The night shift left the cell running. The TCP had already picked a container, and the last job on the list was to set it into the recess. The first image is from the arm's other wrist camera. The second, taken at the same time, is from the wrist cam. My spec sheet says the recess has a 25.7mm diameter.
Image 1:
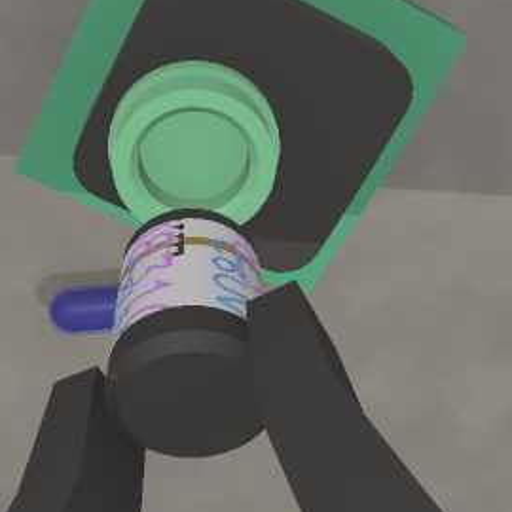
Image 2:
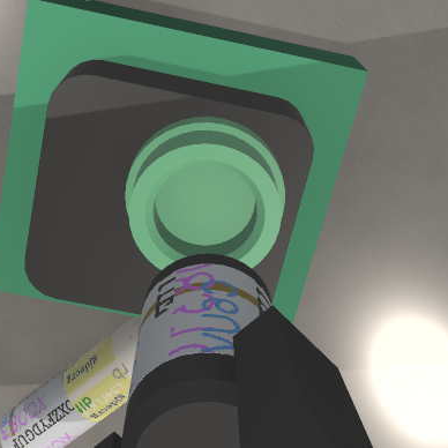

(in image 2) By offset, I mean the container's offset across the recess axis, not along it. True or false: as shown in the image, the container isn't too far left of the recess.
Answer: True

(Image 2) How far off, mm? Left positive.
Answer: -0.6 mm

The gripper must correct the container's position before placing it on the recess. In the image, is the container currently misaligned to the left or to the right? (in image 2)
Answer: To the right
